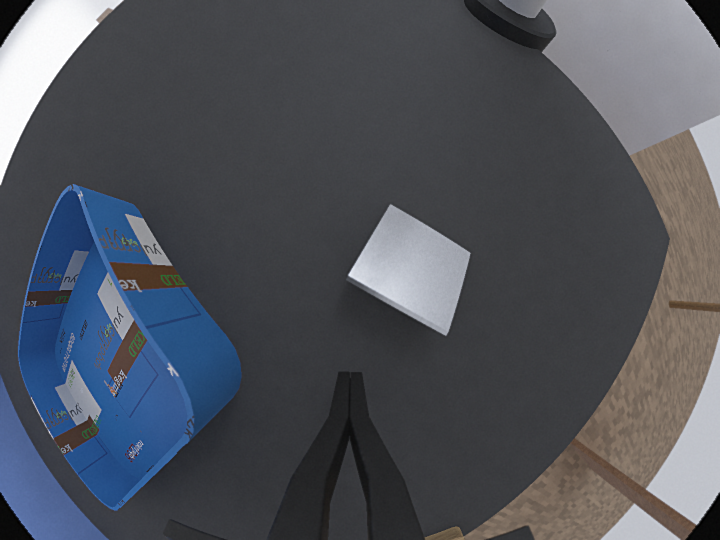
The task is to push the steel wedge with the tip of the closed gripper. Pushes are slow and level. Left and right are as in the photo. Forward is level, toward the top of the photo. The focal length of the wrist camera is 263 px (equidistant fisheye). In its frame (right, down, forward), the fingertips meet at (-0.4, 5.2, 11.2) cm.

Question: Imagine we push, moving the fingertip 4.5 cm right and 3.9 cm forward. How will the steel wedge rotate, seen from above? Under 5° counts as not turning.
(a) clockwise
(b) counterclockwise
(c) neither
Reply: b
